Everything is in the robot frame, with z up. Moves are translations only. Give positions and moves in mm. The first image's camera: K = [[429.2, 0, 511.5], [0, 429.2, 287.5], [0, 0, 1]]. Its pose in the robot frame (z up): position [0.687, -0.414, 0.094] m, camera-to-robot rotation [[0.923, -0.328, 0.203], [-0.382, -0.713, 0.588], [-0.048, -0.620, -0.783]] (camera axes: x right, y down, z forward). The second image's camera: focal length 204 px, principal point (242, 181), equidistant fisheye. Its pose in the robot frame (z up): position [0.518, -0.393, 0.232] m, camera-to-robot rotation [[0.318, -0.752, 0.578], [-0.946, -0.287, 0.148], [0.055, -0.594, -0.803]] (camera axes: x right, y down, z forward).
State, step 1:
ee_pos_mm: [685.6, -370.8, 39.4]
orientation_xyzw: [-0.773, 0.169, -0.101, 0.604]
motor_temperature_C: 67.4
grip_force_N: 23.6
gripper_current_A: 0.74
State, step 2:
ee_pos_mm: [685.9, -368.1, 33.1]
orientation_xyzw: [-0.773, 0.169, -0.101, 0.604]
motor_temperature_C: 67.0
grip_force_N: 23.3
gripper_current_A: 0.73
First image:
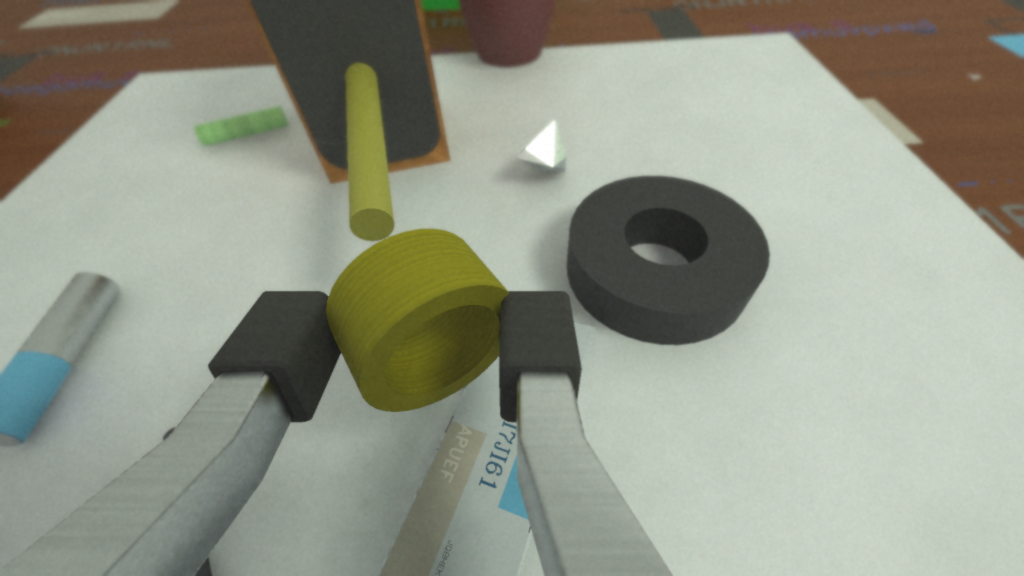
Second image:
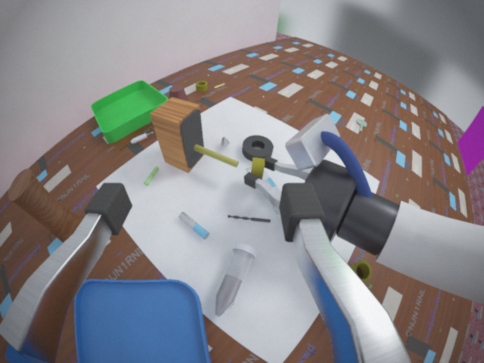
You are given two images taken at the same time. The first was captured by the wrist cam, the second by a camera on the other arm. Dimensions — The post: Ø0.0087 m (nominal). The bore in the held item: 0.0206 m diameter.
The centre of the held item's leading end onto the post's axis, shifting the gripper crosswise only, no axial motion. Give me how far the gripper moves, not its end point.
[-4.7, 0.7, 1.8]
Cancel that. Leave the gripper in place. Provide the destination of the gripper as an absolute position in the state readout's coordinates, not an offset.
[685.9, -368.1, 33.1]
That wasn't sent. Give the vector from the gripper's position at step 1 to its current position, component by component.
[0.3, 2.7, -6.3]
